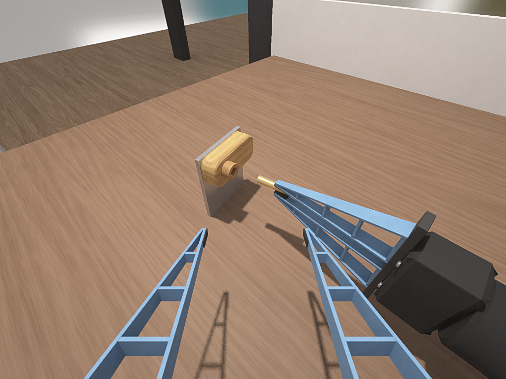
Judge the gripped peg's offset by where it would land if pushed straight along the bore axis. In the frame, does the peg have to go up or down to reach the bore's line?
It has to go down in the frame.

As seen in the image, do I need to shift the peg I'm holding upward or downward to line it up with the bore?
downward

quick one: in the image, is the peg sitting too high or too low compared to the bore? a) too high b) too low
a
